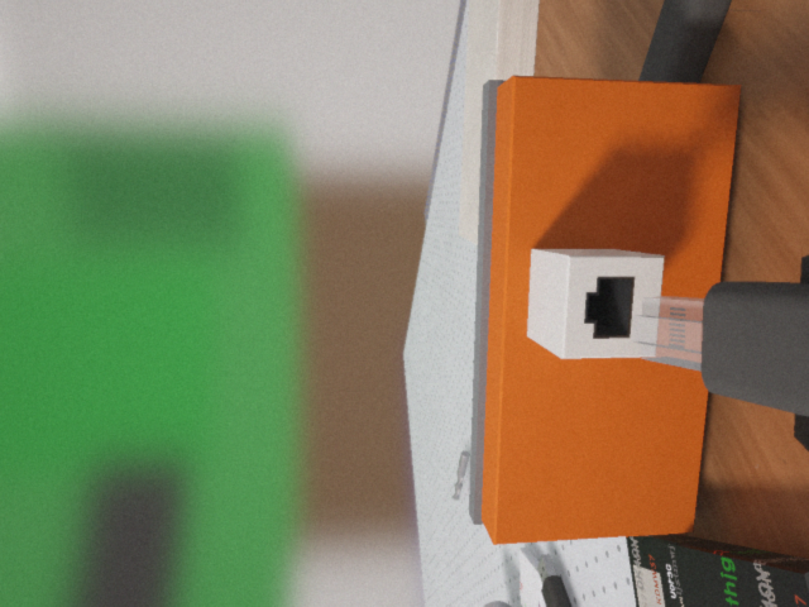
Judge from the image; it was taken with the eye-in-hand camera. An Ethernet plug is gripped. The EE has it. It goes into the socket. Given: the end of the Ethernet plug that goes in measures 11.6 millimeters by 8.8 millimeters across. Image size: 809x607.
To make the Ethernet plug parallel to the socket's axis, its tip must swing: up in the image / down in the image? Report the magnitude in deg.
10° up
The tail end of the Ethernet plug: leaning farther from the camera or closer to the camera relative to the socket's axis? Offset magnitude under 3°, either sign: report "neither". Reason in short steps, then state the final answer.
If it were straight, the Ethernet plug would be seen about 34° from end-on
It's seen about 47° from end-on
Its tail end leans 47 - 34 = 13° farther from the camera, so its tip points closer to the camera
=> farther
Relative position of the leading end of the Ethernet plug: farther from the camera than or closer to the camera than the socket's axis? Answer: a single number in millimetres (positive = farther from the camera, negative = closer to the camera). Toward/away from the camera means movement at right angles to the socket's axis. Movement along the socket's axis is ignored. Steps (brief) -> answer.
Tip at (654, 327), socket at (613, 307)
Gap along the axis ≈ 13.6 mm
Pushed straight in, it lands at (618, 314)
Its miss has a component of 6.4 px farther from the camera
Scale that way ≈ 4.31 px/mm
Offset = 6.4 / 4.31 = 1.5 mm
=> 1.5
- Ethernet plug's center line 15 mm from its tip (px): (726, 336)
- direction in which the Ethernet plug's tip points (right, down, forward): [-0.36, -0.06, 0.93]
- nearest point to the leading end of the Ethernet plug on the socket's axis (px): (649, 319)
